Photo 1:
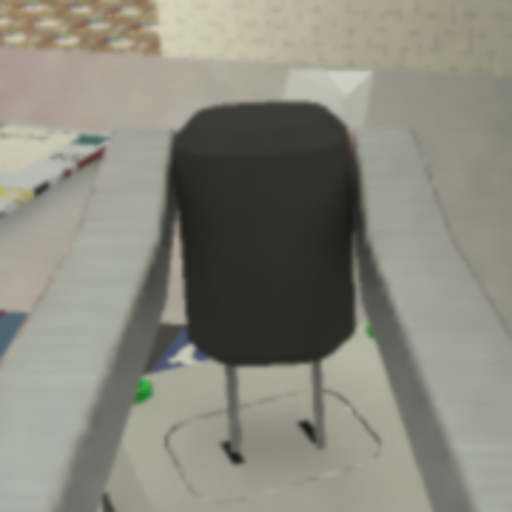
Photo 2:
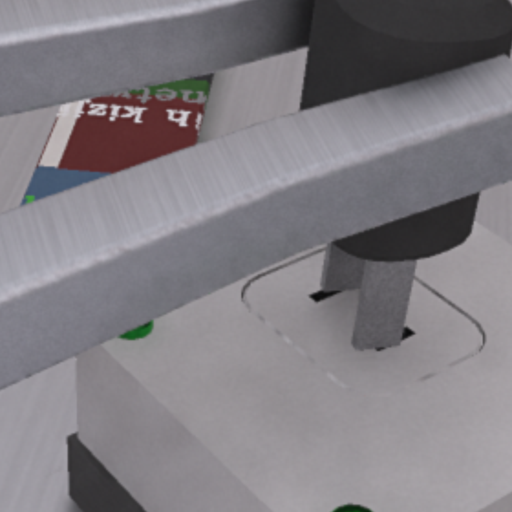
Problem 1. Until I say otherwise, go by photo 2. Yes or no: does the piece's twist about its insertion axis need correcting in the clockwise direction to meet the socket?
No
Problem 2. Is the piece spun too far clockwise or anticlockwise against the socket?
clockwise
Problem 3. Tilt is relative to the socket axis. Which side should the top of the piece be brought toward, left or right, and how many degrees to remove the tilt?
Left, 4°
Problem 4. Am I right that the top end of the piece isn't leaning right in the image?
No
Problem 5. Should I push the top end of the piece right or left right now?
Left
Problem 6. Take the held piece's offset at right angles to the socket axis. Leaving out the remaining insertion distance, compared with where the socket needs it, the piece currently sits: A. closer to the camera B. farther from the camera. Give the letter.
A
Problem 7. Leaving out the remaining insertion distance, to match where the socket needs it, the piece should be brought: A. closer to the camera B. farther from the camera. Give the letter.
B
